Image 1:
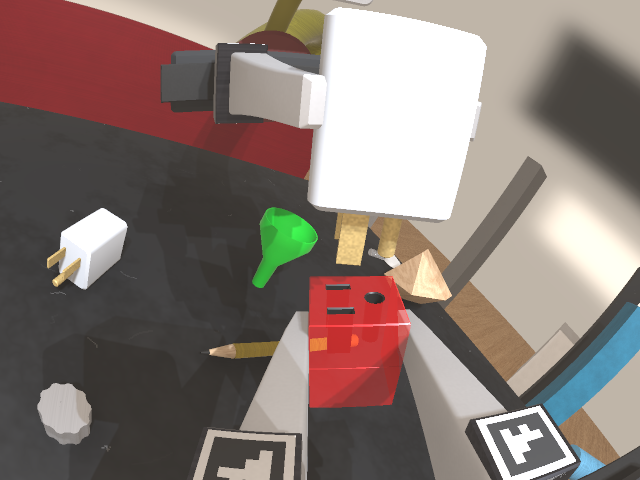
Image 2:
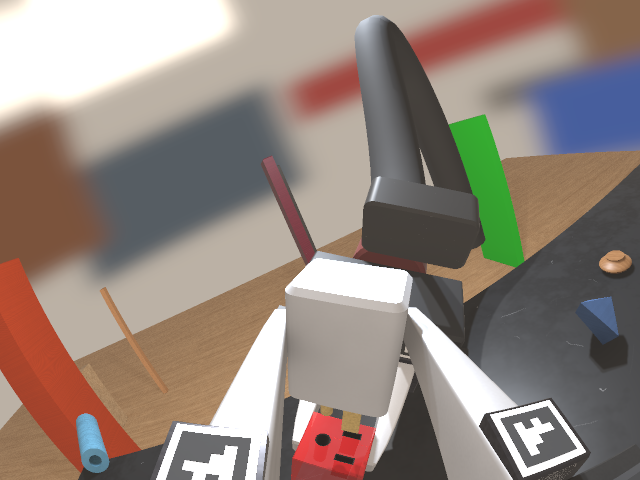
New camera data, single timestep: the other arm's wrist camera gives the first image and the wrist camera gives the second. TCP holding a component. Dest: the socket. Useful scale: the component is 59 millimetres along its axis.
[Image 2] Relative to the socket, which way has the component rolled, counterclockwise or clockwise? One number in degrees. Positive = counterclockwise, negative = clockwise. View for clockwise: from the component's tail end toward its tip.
-1
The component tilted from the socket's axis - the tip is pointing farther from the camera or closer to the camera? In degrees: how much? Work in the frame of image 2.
5 degrees closer
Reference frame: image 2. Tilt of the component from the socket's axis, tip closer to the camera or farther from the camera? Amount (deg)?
5 degrees closer
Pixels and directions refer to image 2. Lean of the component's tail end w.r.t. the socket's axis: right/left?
Left
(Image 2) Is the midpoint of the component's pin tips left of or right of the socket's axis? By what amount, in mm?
0.8 mm left
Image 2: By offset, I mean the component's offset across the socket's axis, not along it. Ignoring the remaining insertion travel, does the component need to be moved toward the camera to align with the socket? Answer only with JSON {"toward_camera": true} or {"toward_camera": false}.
{"toward_camera": true}
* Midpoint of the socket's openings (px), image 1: (355, 298)
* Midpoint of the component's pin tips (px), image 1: (364, 252)
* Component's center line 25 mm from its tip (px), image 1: (380, 165)
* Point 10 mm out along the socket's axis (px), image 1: (358, 270)
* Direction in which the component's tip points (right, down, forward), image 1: [-0.09, 0.87, 0.49]
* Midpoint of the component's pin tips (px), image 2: (341, 415)
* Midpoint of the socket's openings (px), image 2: (336, 443)
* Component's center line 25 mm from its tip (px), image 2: (345, 368)
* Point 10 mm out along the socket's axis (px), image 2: (339, 431)
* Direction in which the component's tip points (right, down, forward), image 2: [-0.01, 0.95, 0.32]
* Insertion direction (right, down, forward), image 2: [-0.07, 0.90, 0.42]
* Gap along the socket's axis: 17.2 mm
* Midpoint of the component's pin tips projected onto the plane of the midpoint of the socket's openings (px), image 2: (335, 437)
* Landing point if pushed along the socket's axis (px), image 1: (360, 303)
